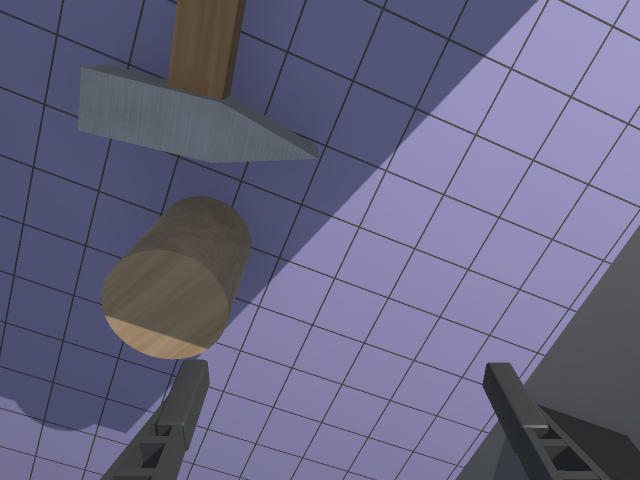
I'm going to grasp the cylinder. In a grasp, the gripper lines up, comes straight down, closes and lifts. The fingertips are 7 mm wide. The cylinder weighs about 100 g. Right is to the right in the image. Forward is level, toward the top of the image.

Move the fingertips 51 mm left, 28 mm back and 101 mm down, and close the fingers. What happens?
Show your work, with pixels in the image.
Open fingertips: (160, 293) and (321, 295)
Their height above the table: 27 mm
Way in: a finger hits the cylinder at (118, 334).
Answer: A finger hits the cylinder on the way in.

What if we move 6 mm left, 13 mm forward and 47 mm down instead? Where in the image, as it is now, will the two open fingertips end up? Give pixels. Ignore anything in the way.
(215, 269) and (433, 272)

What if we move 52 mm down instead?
(236, 291) and (443, 293)

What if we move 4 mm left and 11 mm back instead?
(199, 400) and (466, 402)

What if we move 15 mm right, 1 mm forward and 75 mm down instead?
(276, 265) and (463, 267)
